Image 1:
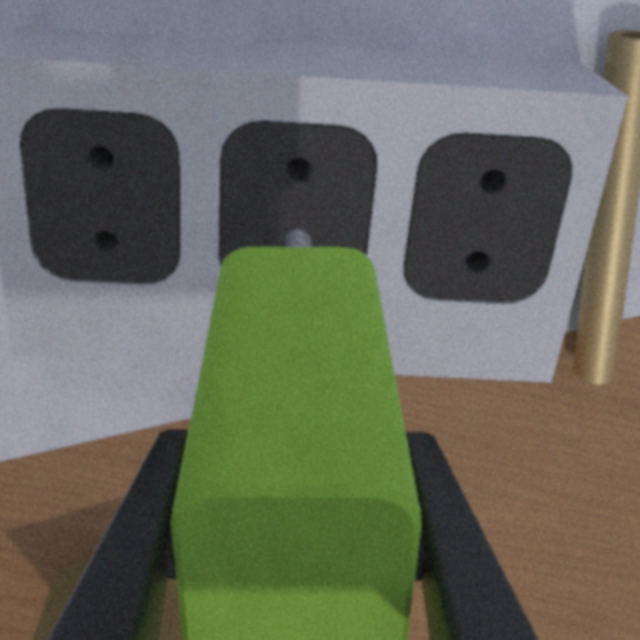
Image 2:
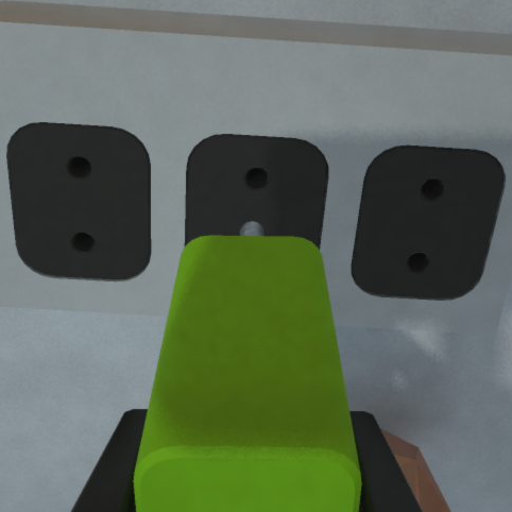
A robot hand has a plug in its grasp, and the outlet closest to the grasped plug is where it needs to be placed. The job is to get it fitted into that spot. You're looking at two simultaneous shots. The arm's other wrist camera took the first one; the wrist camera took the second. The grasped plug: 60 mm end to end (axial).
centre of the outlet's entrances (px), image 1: (295, 212)
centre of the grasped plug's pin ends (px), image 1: (297, 287)
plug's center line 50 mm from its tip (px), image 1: (295, 536)
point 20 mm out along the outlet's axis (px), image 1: (295, 262)
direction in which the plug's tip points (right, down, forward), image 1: [0.00, -0.42, 0.91]
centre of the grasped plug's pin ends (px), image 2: (251, 274)
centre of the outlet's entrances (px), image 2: (254, 217)
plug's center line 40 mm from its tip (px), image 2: (248, 433)
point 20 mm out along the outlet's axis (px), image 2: (253, 262)
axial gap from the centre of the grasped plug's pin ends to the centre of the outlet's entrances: 26.5 mm
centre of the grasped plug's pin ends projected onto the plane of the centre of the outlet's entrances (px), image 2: (252, 212)
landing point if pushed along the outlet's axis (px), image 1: (297, 217)
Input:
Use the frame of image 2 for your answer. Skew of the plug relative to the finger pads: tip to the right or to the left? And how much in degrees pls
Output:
0°
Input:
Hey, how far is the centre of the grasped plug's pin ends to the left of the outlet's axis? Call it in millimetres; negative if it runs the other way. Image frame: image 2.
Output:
0.4
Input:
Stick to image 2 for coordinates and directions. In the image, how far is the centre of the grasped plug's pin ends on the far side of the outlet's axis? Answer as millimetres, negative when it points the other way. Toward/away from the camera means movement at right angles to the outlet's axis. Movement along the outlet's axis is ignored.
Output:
-1.2
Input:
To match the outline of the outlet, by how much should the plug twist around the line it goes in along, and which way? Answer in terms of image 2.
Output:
Clockwise, 3°.
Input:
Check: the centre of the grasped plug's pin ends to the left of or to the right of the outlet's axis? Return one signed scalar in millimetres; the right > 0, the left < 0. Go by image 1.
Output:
0.4
